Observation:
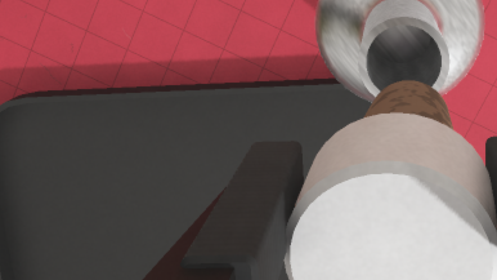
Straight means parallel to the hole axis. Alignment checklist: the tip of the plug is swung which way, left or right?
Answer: right

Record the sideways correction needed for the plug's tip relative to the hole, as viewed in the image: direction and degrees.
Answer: Left, 5°

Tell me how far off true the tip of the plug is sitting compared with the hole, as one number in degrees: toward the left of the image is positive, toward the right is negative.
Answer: -5°

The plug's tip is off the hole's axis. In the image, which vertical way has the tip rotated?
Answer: Up

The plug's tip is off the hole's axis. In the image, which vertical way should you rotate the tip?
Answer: Down

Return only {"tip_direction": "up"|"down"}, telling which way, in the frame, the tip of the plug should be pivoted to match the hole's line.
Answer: {"tip_direction": "down"}
